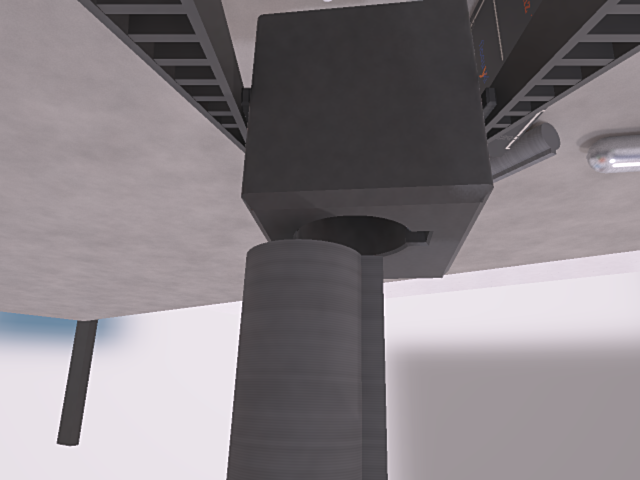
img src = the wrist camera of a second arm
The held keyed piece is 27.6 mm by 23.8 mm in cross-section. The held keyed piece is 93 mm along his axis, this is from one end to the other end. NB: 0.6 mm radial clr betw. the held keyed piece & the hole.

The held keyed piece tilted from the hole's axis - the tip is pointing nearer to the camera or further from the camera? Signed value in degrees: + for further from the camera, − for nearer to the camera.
-1.2

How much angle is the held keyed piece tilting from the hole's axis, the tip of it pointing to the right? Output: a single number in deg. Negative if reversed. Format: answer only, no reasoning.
0.6

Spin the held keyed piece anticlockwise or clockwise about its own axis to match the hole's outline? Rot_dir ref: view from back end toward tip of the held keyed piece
anticlockwise

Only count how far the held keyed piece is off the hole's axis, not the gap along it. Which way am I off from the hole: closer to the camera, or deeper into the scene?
Closer to the camera.

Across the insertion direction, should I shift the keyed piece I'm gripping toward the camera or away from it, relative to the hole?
I should shift it away from the camera.
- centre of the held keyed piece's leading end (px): (304, 259)
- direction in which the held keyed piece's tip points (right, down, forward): [0.03, -0.94, 0.34]
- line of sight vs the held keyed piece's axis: 72.1°

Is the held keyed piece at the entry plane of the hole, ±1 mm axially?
no
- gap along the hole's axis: 6.1 mm
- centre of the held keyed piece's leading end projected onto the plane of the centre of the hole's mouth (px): (305, 232)
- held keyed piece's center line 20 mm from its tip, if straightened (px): (301, 359)
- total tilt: 1.4°
